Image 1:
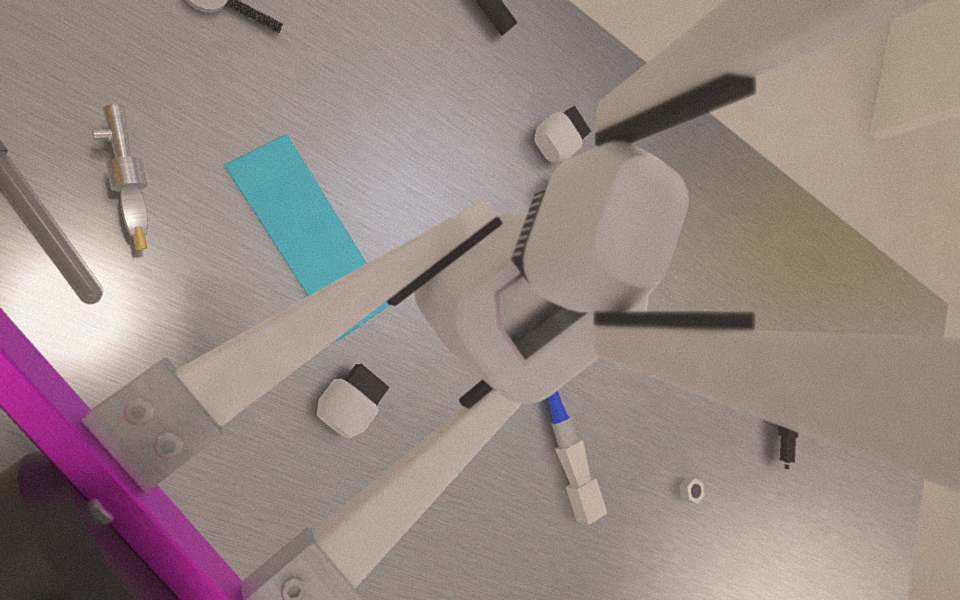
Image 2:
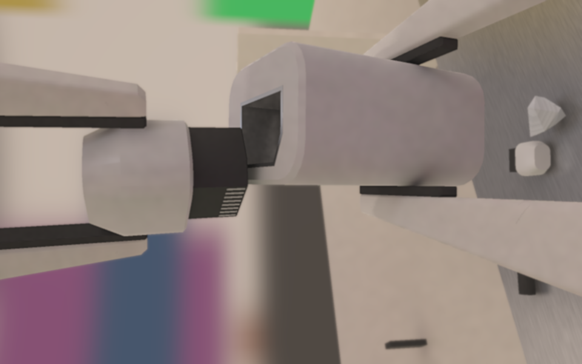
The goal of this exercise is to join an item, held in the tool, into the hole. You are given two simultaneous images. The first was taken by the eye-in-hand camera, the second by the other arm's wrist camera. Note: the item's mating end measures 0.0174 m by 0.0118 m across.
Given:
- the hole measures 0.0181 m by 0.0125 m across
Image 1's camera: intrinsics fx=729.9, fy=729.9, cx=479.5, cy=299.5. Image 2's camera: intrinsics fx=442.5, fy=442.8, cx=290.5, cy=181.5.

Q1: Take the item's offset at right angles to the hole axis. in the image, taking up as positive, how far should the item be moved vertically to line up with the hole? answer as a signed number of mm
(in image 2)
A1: +9 mm
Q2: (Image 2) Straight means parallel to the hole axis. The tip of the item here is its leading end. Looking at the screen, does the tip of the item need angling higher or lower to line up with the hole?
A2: Lower
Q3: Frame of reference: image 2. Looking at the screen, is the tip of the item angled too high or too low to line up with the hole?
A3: Too high
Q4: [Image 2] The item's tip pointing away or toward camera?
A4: toward
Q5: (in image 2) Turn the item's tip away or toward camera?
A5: away
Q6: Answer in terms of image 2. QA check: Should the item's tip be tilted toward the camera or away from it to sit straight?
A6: The tip should be tilted 9° away from the camera.
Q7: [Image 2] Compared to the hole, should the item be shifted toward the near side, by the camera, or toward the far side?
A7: Toward the near side, 6 mm.
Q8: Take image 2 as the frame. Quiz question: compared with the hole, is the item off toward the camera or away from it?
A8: Away from it
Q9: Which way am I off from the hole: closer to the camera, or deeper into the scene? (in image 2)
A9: Deeper into the scene.
